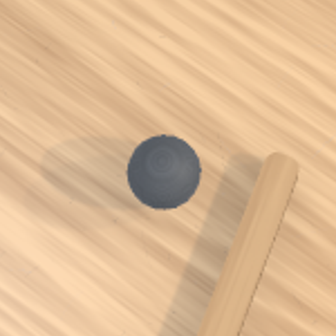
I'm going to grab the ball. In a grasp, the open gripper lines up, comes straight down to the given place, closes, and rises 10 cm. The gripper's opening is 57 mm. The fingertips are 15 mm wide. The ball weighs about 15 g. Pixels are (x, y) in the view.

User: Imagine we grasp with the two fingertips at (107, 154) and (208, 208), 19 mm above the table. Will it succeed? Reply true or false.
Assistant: true
